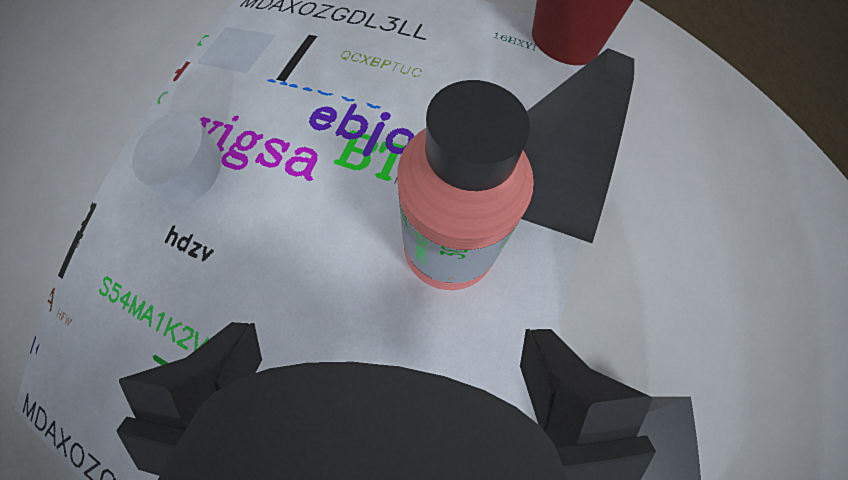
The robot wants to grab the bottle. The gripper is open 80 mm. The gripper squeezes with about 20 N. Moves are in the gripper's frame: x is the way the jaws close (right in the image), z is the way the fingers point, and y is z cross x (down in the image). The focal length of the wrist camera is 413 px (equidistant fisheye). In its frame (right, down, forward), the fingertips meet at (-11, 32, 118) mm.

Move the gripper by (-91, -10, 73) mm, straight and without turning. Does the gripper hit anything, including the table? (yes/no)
no
